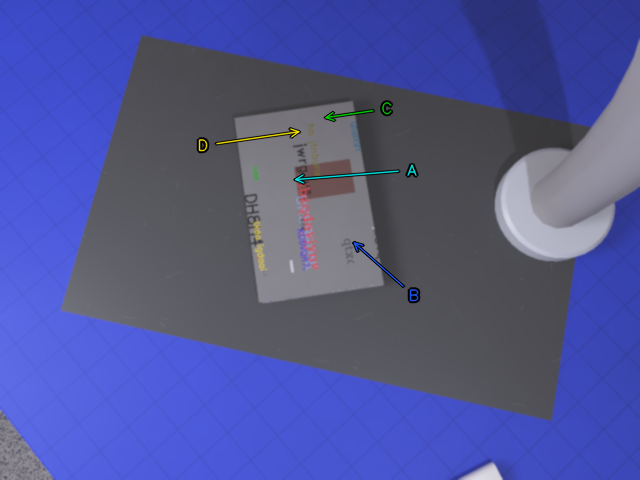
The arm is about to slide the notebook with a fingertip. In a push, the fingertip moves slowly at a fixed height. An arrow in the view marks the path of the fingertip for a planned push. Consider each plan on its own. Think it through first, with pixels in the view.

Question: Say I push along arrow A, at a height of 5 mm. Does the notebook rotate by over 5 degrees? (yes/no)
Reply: Center of mass: (307, 200)
Path: (398, 171) to (295, 179)
Looking along the push, its line passes 19 mm right of the center of mass.
Pushing on the right turns it counterclockwise.
Answer: yes

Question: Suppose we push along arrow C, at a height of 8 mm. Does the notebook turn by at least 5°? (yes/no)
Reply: Center of mass: (307, 200)
Path: (373, 110) to (325, 117)
Looking along the push, its line passes 68 mm right of the center of mass.
Pushing on the right turns it counterclockwise.
Answer: yes
